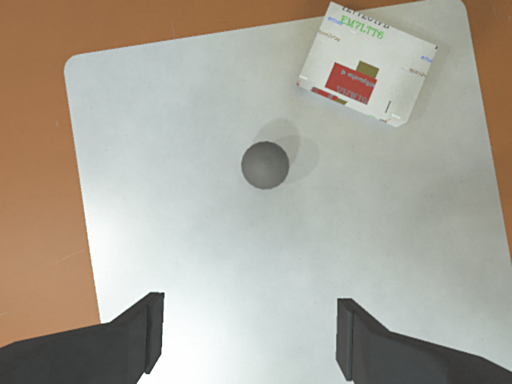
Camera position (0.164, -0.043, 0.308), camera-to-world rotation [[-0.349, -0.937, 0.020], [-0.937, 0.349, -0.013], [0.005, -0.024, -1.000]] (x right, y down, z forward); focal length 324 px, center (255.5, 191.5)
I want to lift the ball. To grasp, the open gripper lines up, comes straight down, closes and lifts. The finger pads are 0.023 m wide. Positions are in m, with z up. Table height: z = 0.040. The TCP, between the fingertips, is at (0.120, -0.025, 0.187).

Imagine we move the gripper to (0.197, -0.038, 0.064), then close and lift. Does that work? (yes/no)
no

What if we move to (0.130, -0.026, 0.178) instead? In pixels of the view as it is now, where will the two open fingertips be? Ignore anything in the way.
(162, 290) and (322, 296)

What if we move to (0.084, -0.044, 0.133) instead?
(247, 337) and (367, 341)
